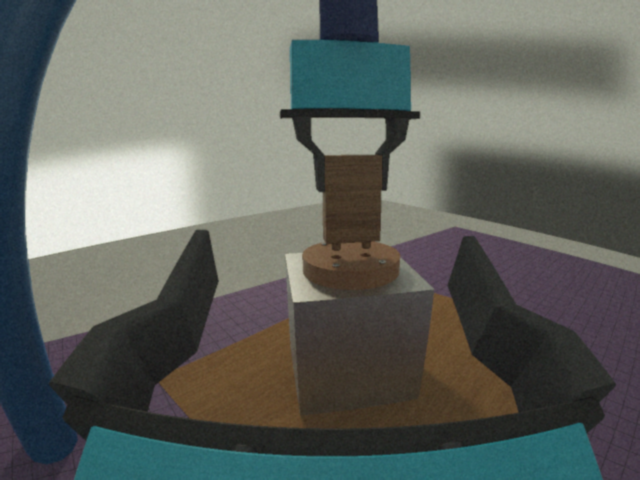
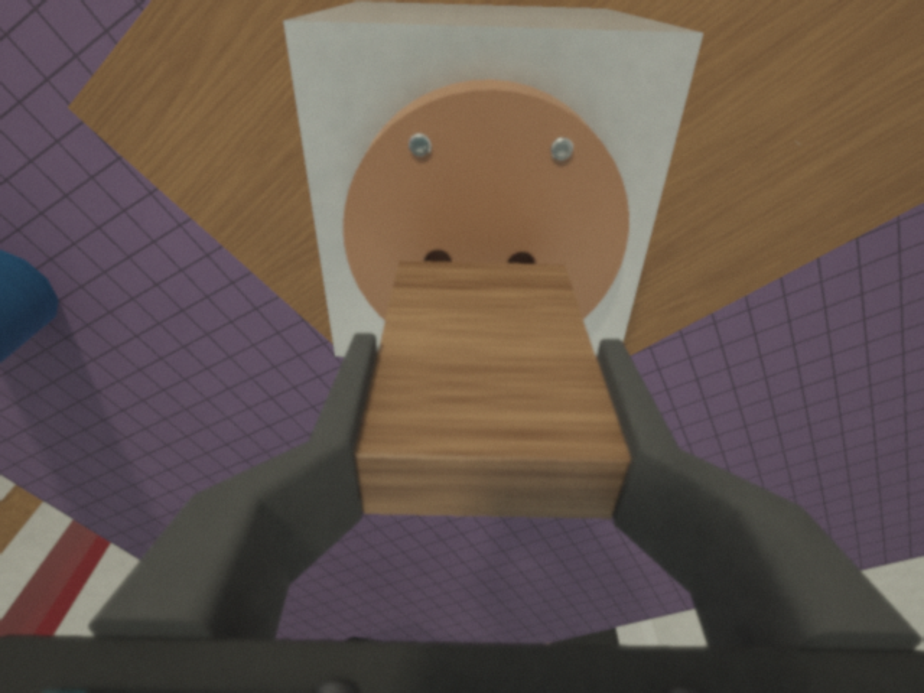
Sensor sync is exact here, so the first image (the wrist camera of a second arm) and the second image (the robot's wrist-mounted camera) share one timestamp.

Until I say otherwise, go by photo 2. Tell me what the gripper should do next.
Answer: It's lined up and straight, so guide it straight in.
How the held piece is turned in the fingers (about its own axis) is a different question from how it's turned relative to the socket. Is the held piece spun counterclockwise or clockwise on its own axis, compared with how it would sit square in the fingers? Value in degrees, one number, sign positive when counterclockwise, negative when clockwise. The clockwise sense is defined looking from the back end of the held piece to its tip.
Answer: 0
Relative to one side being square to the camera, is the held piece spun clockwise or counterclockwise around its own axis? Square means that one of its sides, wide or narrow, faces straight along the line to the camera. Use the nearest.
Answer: Clockwise
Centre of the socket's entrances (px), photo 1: (351, 256)
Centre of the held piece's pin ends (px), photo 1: (351, 248)
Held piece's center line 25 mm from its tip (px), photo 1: (351, 218)
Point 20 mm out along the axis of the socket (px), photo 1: (351, 231)
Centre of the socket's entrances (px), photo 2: (479, 265)
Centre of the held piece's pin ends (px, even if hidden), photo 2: (479, 274)
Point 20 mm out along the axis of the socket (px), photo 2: (481, 300)
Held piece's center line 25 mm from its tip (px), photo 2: (482, 324)
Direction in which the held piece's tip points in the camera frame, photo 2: [0.01, -0.59, 0.81]
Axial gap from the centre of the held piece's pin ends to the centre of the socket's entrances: 6 mm
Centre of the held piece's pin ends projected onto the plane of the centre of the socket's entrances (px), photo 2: (479, 265)
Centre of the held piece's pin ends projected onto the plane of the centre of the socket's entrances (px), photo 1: (351, 256)
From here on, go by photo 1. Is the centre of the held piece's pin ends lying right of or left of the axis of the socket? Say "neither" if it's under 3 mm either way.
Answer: neither
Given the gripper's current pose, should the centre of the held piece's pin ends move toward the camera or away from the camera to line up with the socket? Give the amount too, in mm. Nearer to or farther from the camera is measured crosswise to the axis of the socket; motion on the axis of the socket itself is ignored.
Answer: 0 mm
